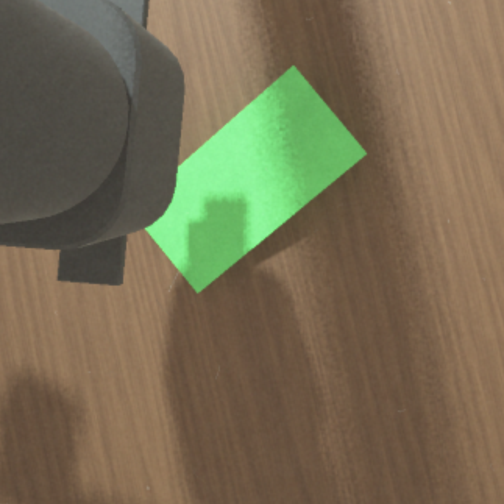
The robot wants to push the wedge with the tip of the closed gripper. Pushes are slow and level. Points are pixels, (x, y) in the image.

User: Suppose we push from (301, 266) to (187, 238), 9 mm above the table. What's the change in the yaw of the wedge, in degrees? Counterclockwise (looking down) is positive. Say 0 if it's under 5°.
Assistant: -24
